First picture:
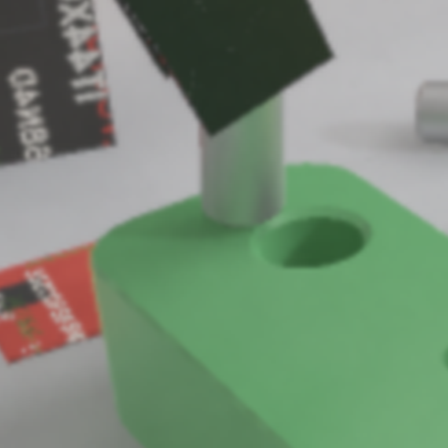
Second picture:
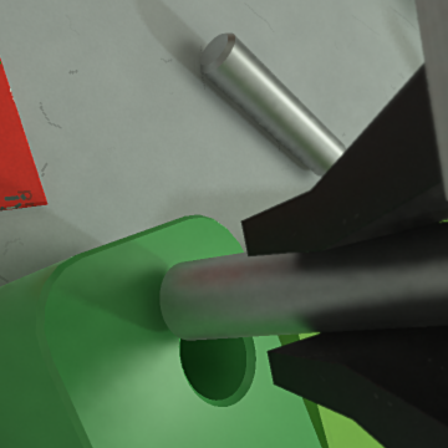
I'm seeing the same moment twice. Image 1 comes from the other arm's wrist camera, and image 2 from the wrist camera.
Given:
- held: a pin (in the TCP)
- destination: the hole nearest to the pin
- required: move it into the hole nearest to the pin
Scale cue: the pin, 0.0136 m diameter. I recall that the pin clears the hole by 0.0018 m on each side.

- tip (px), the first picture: (242, 209)
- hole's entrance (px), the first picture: (310, 236)
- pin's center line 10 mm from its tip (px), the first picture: (241, 158)
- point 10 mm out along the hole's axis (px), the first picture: (305, 182)
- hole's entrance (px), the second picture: (219, 352)
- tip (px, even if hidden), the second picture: (182, 301)
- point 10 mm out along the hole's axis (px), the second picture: (260, 344)
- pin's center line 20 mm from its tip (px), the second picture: (276, 291)
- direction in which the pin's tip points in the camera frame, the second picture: [-0.83, 0.09, 0.55]
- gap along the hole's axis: 2.0 mm
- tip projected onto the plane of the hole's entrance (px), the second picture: (174, 303)
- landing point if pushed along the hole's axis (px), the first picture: (244, 219)
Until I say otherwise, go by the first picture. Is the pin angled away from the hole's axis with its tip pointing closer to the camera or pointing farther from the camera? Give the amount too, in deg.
5.9° farther
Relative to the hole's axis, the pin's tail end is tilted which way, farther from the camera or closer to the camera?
closer
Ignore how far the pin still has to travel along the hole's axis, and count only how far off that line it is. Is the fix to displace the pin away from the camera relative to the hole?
No
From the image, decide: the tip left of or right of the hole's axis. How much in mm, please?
10.5 mm left
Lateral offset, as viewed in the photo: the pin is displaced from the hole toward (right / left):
Left
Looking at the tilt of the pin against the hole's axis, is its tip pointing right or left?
left
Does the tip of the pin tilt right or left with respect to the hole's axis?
left
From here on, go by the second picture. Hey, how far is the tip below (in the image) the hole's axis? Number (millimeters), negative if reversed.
-10.5
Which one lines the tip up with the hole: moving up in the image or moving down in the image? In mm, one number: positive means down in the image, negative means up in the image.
10.5
